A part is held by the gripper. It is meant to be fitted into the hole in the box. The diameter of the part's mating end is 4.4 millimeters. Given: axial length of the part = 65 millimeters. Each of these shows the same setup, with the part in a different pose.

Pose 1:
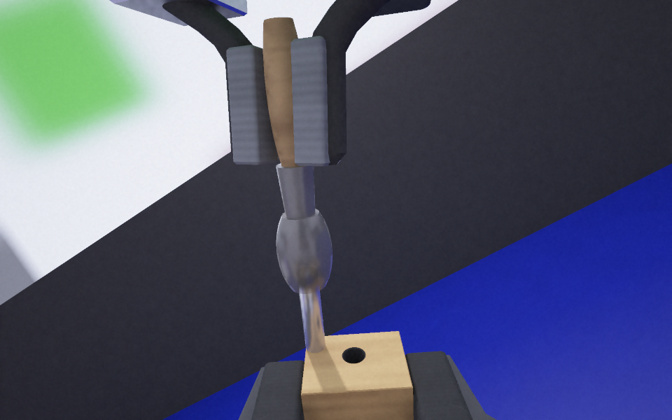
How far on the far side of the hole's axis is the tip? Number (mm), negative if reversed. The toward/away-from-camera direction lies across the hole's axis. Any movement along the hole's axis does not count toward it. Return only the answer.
+4
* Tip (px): (315, 346)
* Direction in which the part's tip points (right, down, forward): [0.08, 0.95, 0.31]

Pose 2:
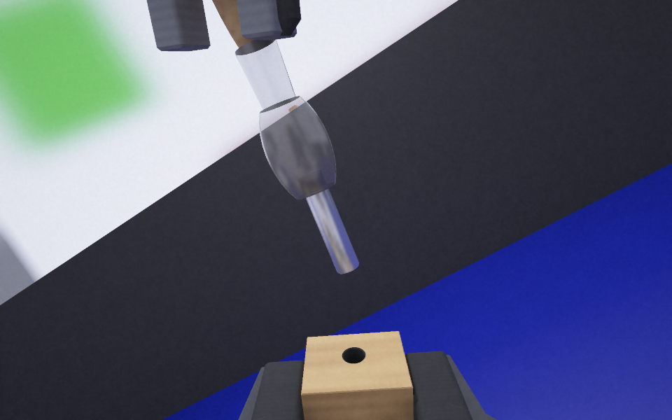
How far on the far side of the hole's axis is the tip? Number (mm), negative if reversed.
-4
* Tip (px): (348, 268)
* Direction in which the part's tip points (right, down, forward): [0.37, 0.91, 0.20]

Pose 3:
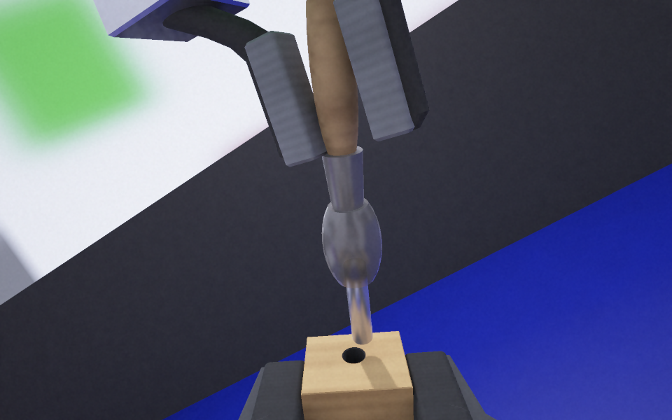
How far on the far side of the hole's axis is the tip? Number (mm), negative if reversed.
+1
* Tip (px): (362, 337)
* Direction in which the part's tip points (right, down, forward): [0.11, 0.91, 0.40]

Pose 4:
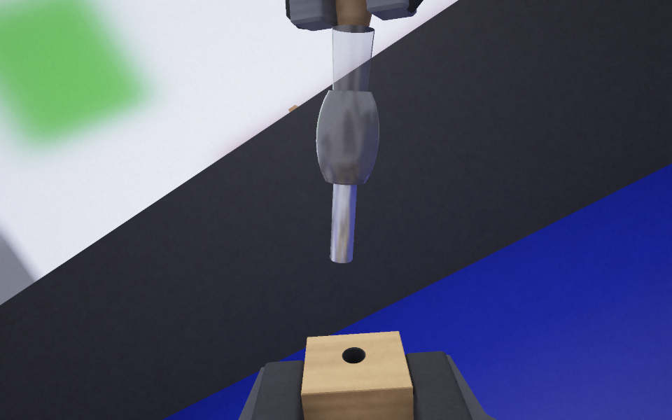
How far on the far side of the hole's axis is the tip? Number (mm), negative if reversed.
0
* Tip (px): (341, 258)
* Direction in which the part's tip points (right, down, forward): [-0.04, 0.96, 0.27]

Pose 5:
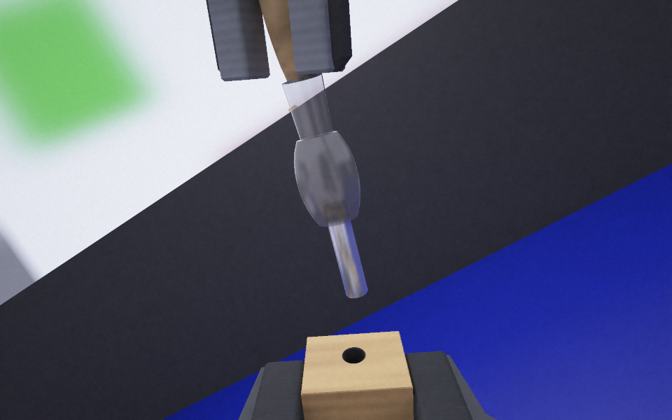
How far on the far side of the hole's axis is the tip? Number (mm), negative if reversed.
-1
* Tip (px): (357, 292)
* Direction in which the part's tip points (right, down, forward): [0.24, 0.94, 0.25]

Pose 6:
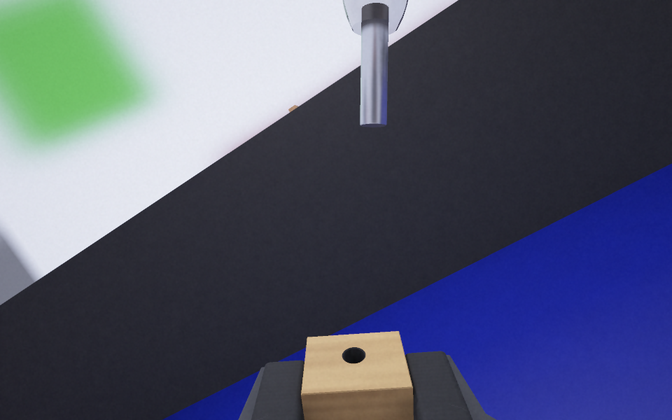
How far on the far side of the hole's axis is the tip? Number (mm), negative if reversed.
-2
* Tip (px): (373, 125)
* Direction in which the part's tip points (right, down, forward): [-0.01, 1.00, 0.07]

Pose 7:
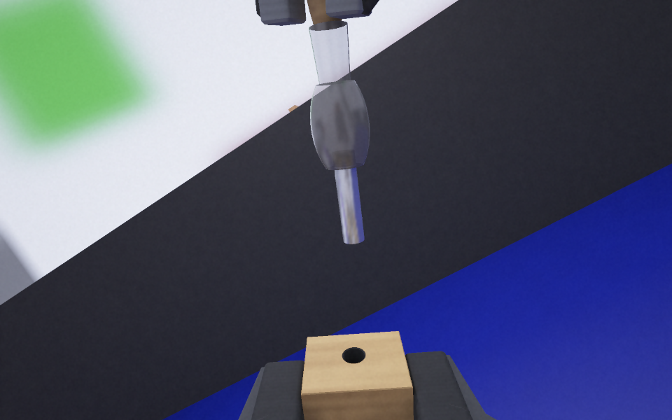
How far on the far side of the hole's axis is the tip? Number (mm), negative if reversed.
+6
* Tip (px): (354, 240)
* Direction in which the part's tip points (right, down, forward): [0.13, 0.96, 0.25]

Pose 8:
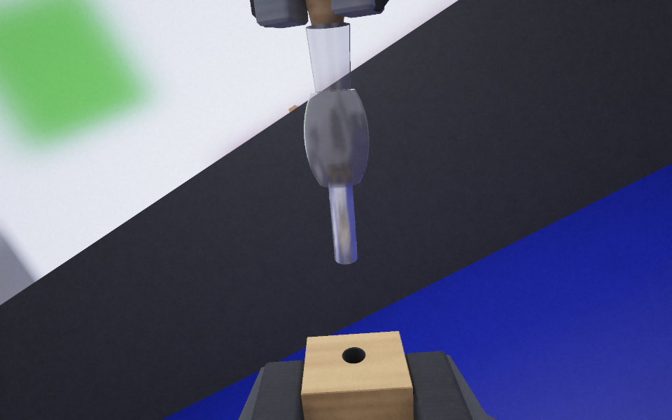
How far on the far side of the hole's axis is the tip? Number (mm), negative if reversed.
0
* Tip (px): (346, 259)
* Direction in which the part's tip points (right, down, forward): [0.08, 0.94, 0.33]
